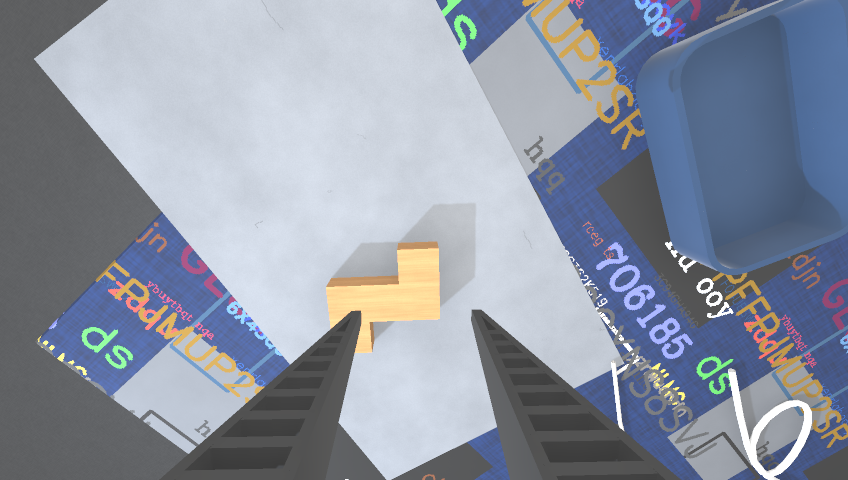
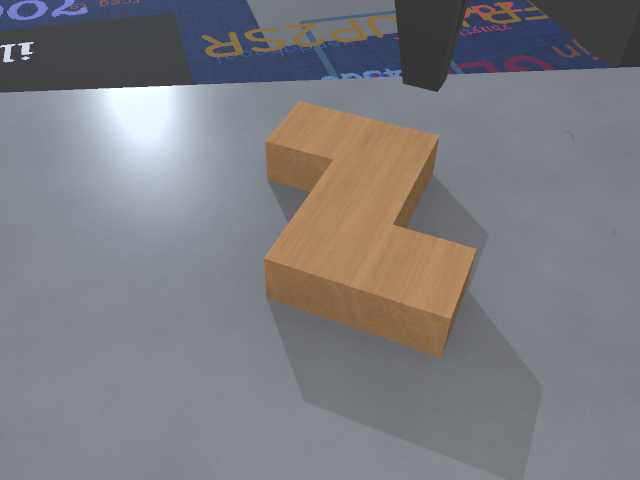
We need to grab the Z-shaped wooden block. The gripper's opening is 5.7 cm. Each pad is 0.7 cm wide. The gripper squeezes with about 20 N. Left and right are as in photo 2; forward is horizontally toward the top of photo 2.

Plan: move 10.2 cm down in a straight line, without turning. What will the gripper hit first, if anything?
The table
